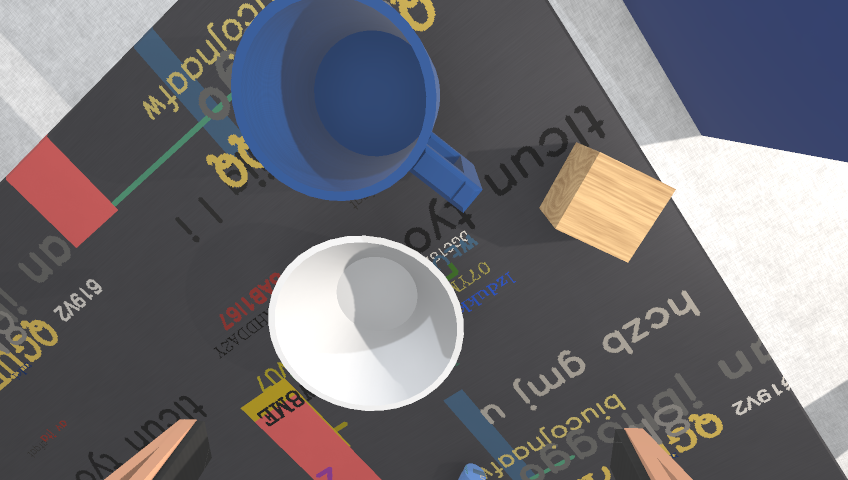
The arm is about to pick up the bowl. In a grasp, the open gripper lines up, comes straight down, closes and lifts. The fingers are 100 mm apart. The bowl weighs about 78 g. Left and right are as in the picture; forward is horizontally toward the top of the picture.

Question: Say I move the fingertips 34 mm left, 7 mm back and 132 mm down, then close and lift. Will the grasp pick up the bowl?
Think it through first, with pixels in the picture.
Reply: Open fingertips: [269, 268] and [456, 269]
Their height above the table: 35 mm
Way in: clear.
The fingers overlap it by 11 mm from their tips.
Width at the pads: 88 mm
Once gripped, the pads press on it about 30° from head-on.
Weight: about 78 g
Center of mass: [372, 307], 31 mm horizontally from the middle of where it's gripped
The pads can hold that.
Answer: Yes
